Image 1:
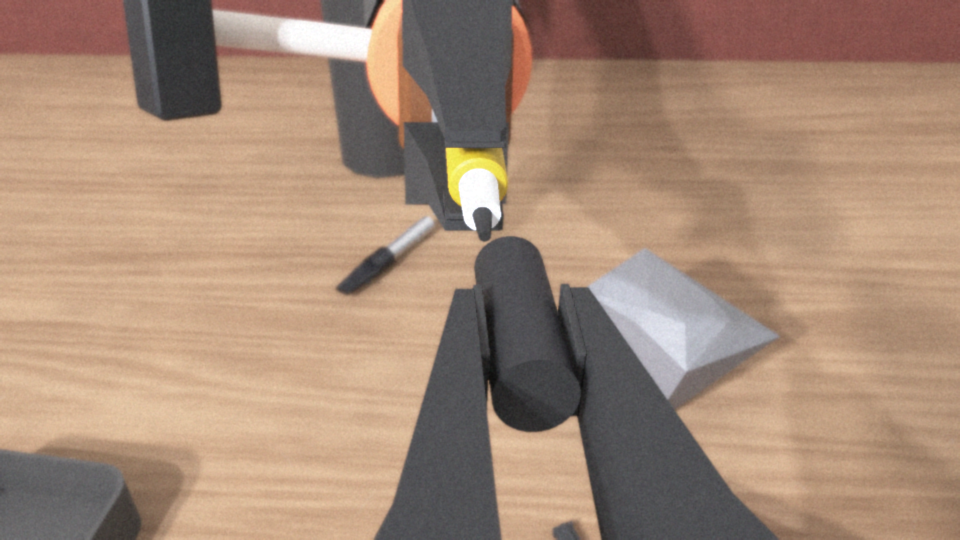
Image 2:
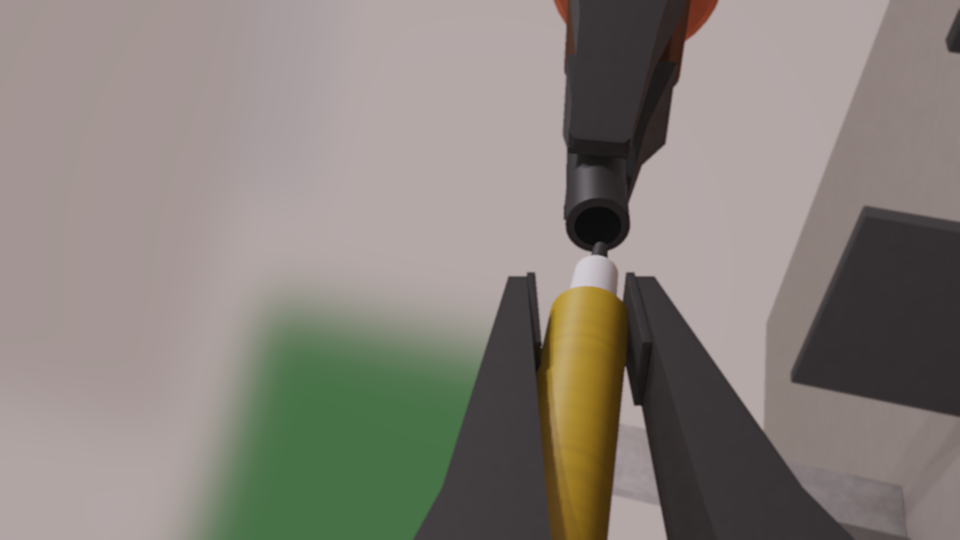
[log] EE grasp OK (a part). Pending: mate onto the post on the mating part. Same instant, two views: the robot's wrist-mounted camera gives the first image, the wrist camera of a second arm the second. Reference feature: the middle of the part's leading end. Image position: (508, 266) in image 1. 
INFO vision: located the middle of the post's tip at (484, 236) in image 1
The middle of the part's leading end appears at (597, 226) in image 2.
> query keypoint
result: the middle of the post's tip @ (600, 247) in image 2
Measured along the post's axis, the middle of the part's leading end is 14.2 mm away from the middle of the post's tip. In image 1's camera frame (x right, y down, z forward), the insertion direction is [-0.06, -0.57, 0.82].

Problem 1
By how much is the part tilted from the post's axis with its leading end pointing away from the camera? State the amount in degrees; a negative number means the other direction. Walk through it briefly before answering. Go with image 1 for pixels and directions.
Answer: Leading end at (508, 266)
30 mm back along its center line: (525, 346)
If it were straight, that would be at (523, 362)
The difference has a component of 14.4 px closer to the camera
At about 4.36 px/mm, that's 14.4 / 4.36 = 3.3 mm
Its back end leans asin(3.3 / 30) = 6° that way, so its leading end points farther from the camera
So: +6
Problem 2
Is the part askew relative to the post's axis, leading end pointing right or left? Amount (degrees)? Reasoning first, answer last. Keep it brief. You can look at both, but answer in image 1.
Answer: Leading end at (508, 266)
30 mm back along its center line: (525, 346)
If it were straight, that would be at (523, 362)
The difference has a component of 3.6 px right
At about 5.72 px/mm, that's 3.6 / 5.72 = 0.6 mm
Its back end leans asin(0.6 / 30) = 1° that way, so its leading end points left
So: 1° left
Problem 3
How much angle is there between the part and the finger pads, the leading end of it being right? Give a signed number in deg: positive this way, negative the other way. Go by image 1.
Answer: 0
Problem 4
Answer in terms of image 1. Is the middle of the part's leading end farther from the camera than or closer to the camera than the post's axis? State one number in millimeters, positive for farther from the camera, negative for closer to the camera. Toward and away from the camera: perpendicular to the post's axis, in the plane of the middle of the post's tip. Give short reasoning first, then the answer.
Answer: Image 1: leading end at (508, 266), post at (484, 236)
Image 2: leading end at (597, 226), post at (600, 247)
Let g be the gap along the axis, d the offset away from image 1's camera, and s the offset to the right in image 1
s ≈ 4.1 mm
In image 1 it looks 6.7 mm out along the axis: 0.54 g + 0.84 d - 0.02 s = 6.7
In image 2 it looks -1.4 mm across the axis (right is positive): 0.99 d - 0.11 s = -1.4
Solving: g = 14.1 mm, d = -1.0 mm
So: -1.0
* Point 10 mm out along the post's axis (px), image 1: (488, 261)
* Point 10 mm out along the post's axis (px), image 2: (605, 222)
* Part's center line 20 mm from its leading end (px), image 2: (595, 181)
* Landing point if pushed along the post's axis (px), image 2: (591, 262)
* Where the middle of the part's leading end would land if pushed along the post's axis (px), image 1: (502, 230)
